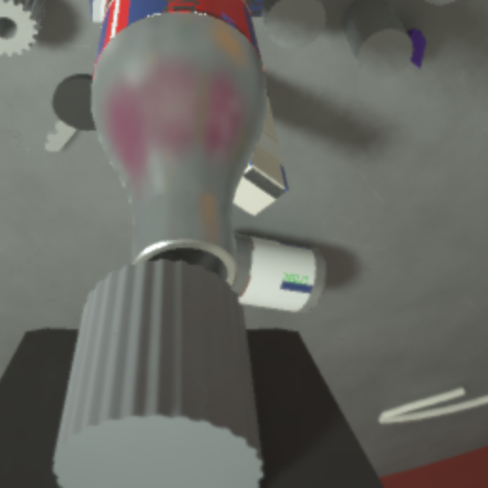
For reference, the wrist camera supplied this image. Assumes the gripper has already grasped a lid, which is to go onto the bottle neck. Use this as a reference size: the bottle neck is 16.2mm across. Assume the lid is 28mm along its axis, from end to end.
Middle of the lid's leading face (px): (163, 320)
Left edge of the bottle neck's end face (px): (130, 276)
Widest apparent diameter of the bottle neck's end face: 107 px
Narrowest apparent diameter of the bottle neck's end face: 65 px
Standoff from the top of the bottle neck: 10.2 mm
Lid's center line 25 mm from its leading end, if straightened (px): (162, 482)
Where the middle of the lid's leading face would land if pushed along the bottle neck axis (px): (163, 267)
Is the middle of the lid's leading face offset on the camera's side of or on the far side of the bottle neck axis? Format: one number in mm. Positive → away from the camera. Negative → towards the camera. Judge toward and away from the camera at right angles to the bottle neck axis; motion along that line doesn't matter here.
-2.2
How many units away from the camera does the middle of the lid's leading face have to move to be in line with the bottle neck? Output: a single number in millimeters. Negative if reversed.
+2.2
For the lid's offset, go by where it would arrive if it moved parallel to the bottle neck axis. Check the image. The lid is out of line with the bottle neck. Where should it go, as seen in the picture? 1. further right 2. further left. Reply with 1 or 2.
1
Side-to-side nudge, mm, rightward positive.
3.0 mm
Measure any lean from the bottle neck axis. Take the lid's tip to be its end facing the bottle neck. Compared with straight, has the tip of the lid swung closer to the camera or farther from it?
farther
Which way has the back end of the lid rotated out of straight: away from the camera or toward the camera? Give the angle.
Toward the camera, 13°
